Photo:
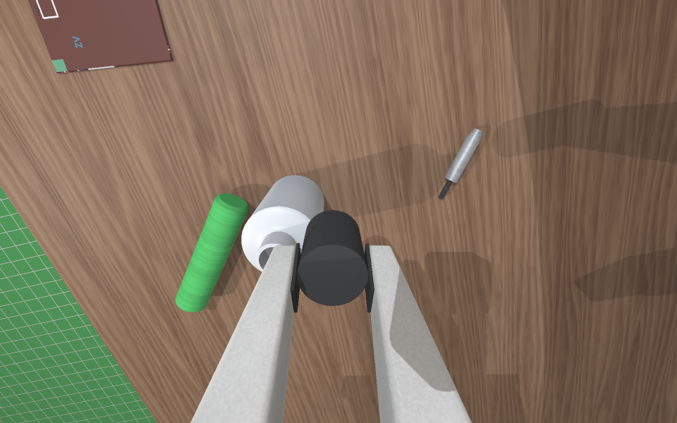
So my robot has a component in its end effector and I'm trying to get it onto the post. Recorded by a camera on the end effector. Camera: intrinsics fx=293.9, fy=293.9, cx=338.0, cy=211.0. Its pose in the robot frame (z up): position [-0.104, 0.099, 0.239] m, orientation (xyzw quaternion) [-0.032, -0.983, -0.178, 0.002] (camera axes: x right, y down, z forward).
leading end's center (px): (332, 235)
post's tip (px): (274, 261)
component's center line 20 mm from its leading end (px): (332, 260)
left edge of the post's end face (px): (255, 257)
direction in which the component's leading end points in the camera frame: [-0.02, -0.35, 0.94]
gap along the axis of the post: 0.0055 m
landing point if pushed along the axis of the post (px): (332, 229)

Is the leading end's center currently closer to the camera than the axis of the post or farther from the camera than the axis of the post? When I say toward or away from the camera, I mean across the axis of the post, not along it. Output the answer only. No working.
closer

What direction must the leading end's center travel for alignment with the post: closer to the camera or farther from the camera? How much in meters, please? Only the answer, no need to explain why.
0.0204 m farther

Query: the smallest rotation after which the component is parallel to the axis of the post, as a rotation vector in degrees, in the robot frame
[0, 0, 0]

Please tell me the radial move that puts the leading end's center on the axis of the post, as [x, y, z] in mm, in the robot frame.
[26.8, 13.3, 0.0]

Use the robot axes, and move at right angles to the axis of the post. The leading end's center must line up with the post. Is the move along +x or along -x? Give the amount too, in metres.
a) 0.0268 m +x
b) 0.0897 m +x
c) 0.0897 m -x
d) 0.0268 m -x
a
